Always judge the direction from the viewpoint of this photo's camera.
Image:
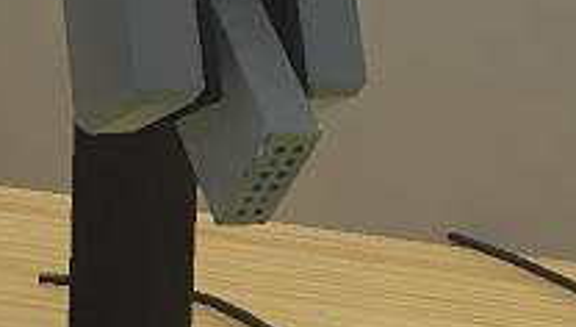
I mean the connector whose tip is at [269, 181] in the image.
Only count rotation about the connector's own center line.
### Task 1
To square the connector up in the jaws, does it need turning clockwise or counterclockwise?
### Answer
counterclockwise
